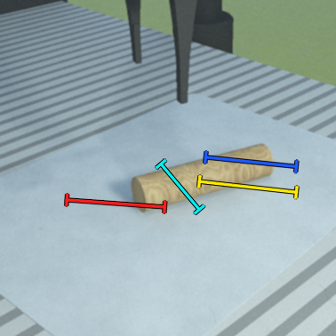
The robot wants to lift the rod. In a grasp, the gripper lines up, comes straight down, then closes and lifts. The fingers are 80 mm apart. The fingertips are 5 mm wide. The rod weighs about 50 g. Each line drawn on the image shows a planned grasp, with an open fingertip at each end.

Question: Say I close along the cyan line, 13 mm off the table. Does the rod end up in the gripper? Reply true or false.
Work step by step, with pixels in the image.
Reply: Open fingertips: (160, 163) and (199, 209)
Way in: clear.
The fingers overlap it by 17 mm from their tips.
Width at the pads: 29 mm
Once gripped, the pads press on it head-on.
Weight: about 50 g
Center of mass: (204, 176), 24 mm horizontally from the middle of where it's gripped
The pads can hold that.
Answer: true
